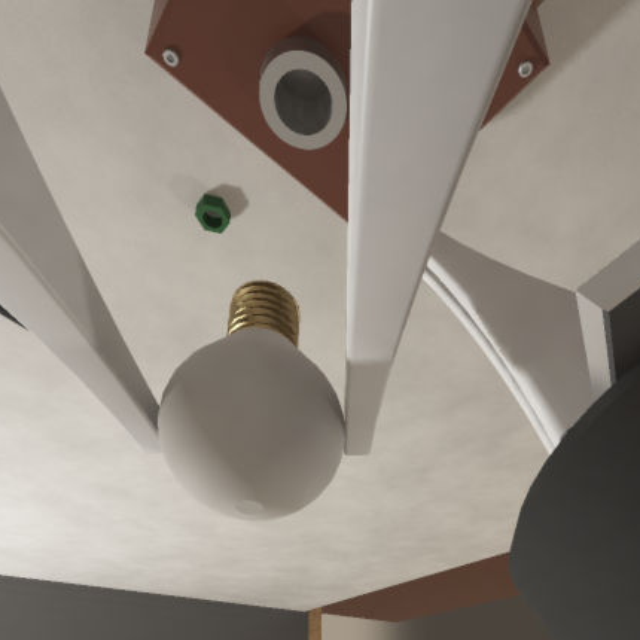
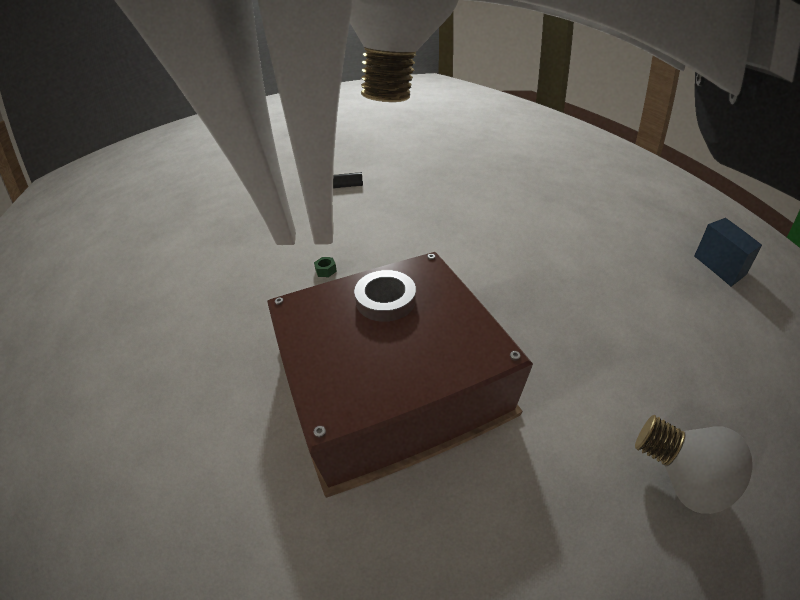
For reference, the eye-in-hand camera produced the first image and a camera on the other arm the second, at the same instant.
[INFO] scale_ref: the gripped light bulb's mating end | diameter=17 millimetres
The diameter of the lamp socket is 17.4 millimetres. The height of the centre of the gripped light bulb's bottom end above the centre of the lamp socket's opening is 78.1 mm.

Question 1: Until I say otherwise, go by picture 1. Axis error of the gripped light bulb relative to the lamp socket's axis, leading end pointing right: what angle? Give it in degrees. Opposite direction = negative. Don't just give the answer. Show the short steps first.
Leading end at (265, 309)
50 mm back along its center line: (252, 474)
If it were straight, that would be at (257, 492)
The difference has a component of 4.2 px left
At about 4.96 px/mm, that's 4.2 / 4.96 = 0.8 mm
Its tail end leans asin(0.8 / 50) = 1° that way, so its leading end points right
So: +1
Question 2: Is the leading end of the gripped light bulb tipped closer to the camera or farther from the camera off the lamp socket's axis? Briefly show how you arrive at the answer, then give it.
If it were straight, the gripped light bulb would be seen about 47° from end-on
It's seen about 38° from end-on
Its tail end leans 47 - 38 = 9° closer to the camera, so its leading end points farther from the camera
So: farther
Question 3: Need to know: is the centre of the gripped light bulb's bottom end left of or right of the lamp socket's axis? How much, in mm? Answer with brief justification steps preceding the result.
Leading end at (265, 309), lamp socket at (303, 103)
Gap along the axis ≈ 78.1 mm
Pushed straight in, it lands at (275, 103)
Its miss has a component of 28.5 px left
Scale that way ≈ 3.46 px/mm
Offset = 28.5 / 3.46 = 8.2 mm
So: 8.2 mm left
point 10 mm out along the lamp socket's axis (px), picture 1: (303, 126)
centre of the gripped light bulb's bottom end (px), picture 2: (385, 95)
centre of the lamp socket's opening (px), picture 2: (385, 289)
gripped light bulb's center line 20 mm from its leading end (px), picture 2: (391, 38)
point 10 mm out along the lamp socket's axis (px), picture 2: (383, 270)
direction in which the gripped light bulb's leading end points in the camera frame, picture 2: [-0.11, 0.68, 0.72]
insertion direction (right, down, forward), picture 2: [0.03, 0.74, 0.68]
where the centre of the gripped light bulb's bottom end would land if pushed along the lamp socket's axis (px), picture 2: (393, 277)
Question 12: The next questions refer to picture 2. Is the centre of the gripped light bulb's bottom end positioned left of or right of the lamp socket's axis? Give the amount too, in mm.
3.7 mm right
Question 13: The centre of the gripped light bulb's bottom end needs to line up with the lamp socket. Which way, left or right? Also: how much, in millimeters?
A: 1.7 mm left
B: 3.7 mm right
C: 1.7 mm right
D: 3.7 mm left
D
